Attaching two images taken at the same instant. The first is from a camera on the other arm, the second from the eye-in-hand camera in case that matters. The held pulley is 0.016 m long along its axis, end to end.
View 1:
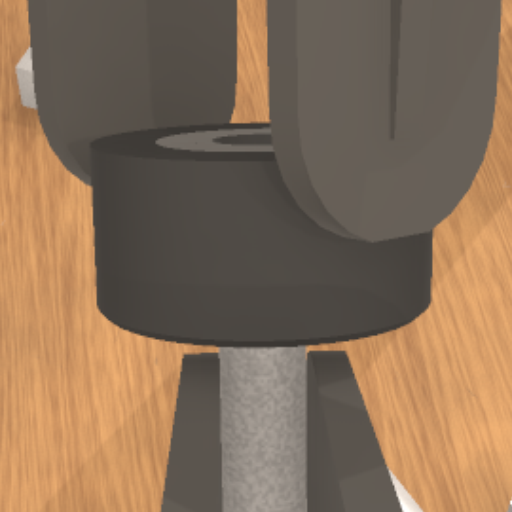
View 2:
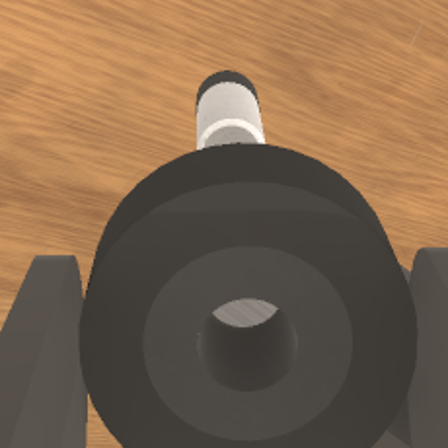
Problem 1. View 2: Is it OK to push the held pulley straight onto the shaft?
Yes. It's lined up and straight, so guide it straight on.
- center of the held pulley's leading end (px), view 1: [263, 306]
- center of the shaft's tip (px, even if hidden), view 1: [262, 308]
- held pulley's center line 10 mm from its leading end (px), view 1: [261, 201]
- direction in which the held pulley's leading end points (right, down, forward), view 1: [0.02, 0.96, 0.27]
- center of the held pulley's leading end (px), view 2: [242, 288]
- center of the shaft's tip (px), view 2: [243, 289]
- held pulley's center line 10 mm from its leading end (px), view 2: [245, 323]
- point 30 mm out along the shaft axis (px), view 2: [254, 412]
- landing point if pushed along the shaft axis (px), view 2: [242, 288]
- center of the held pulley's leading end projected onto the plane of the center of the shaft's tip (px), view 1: [263, 308]
